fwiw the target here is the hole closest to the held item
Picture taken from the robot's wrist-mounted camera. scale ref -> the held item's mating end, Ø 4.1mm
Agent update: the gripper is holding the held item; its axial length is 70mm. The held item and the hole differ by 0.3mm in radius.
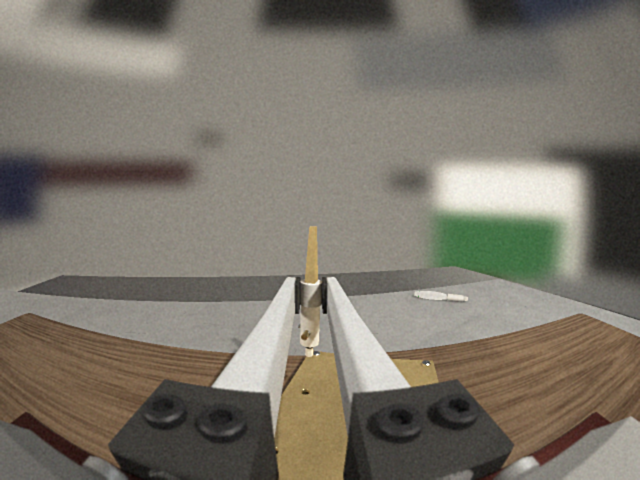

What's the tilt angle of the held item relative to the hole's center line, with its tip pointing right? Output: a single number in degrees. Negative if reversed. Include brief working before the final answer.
Tip at [308, 354]
50 mm back along its center line: [311, 266]
If it were straight, that would be at [309, 266]
The difference has a component of 2.2 px right
At about 2.04 px/mm, that's 2.2 / 2.04 = 1.1 mm
Its top leans asin(1.1 / 50) = 1° that way, so its tip points left
Final answer: -1
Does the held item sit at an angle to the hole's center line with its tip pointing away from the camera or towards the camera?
Away
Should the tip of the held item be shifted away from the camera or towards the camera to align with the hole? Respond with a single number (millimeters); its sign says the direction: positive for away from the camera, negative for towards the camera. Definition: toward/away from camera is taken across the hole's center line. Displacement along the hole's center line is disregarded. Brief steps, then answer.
Tip at [308, 354], hole at [305, 392]
Gap along the axis ≈ 17.2 mm
Pushed straight in, it lands at [308, 379]
Its miss has a component of 12.3 px away from the camera
Scale that way ≈ 1.04 px/mm
Offset = 12.3 / 1.04 = 11.8 mm
Final answer: -11.8
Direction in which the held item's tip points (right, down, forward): [-0.03, 0.99, 0.16]
